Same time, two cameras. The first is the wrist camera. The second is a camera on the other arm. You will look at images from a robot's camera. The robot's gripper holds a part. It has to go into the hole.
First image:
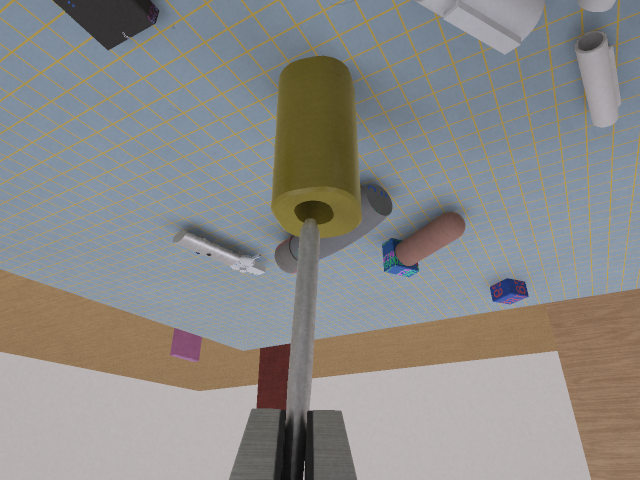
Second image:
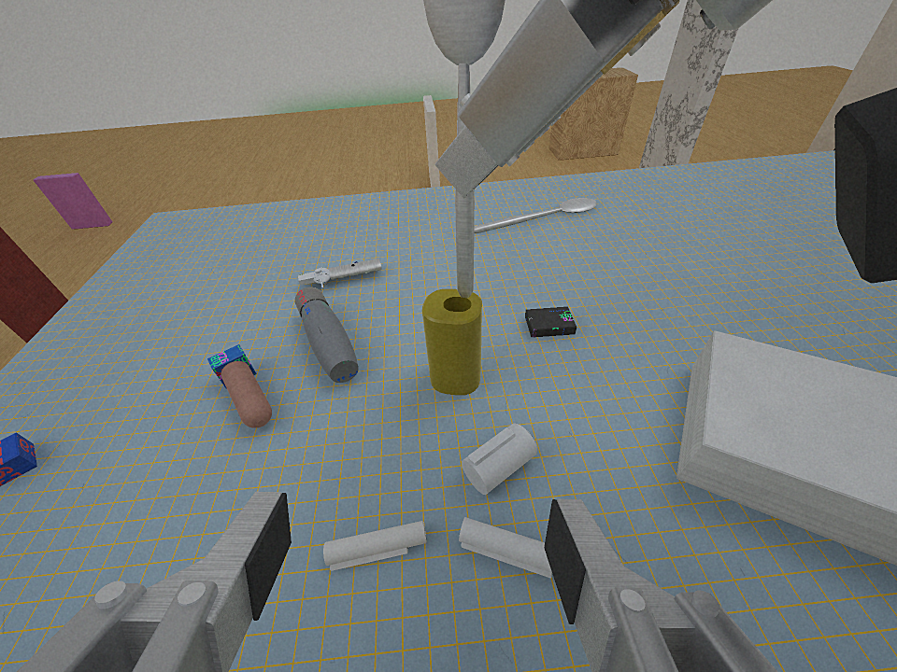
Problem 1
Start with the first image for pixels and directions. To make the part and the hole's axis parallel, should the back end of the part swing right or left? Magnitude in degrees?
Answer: 3.1° right

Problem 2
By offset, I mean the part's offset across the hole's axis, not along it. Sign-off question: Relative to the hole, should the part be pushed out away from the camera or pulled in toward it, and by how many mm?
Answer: Out away from the camera, 4.3 mm

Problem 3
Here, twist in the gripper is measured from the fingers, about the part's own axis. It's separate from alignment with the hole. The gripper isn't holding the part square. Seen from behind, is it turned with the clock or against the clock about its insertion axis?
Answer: It's turned against the clock.
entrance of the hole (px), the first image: (314, 213)
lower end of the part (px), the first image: (311, 222)
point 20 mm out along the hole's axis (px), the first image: (314, 267)
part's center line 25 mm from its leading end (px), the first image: (305, 296)
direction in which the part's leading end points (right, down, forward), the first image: [0.05, -0.89, 0.46]
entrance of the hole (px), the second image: (457, 304)
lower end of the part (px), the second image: (465, 295)
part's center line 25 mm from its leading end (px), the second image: (465, 252)
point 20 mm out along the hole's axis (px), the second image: (456, 273)
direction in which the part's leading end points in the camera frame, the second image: [0.04, 0.75, 0.66]
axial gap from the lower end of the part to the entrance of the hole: 6.1 mm
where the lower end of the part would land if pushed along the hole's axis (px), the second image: (465, 304)
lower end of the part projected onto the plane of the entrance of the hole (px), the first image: (311, 206)
